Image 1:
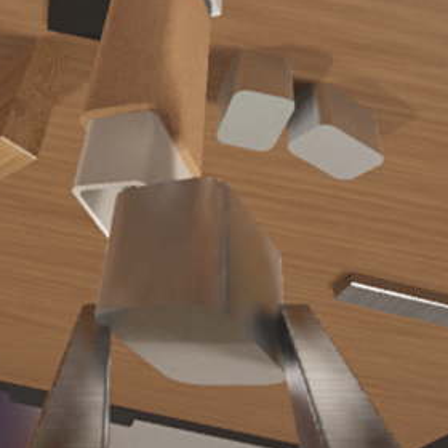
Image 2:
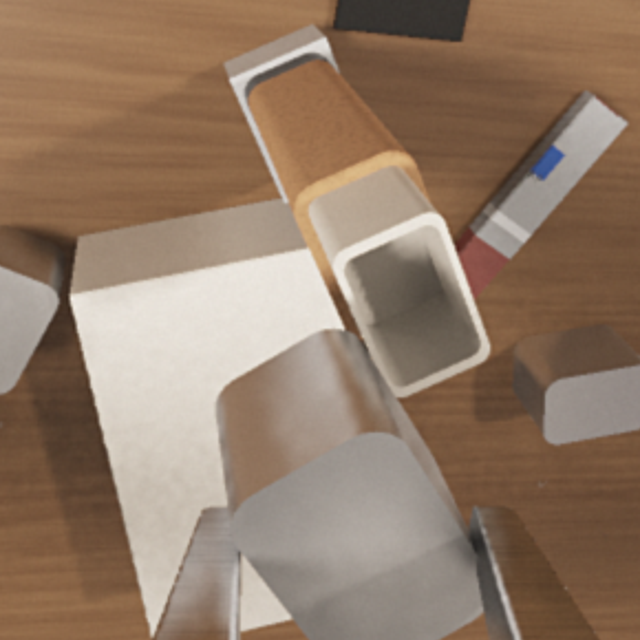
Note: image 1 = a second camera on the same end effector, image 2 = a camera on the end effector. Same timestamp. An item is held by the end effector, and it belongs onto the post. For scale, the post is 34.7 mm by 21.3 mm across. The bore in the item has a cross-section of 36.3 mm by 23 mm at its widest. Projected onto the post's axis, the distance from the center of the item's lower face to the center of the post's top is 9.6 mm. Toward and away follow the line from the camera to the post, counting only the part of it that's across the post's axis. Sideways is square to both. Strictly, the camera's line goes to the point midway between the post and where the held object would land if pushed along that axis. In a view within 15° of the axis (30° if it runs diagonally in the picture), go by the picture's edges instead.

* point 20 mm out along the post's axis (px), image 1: (118, 295)
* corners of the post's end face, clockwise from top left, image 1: (68, 186), (144, 179), (188, 249), (119, 252)
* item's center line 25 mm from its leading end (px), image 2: (367, 559)
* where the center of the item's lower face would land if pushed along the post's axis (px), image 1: (202, 191)
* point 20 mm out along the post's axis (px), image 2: (455, 378)

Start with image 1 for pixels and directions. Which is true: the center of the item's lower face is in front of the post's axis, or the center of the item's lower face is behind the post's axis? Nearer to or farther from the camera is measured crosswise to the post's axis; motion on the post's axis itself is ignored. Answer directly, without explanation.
in front

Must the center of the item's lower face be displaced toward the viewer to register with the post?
no

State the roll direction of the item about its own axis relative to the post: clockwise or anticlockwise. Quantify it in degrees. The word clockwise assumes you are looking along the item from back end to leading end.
anticlockwise, 7°

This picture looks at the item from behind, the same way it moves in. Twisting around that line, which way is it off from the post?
Counterclockwise.
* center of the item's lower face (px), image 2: (328, 439)
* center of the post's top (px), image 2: (414, 308)
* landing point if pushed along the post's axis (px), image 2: (317, 402)
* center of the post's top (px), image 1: (130, 219)

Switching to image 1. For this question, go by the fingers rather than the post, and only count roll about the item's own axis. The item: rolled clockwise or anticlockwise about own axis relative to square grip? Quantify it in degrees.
anticlockwise, 29°
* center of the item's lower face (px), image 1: (200, 228)
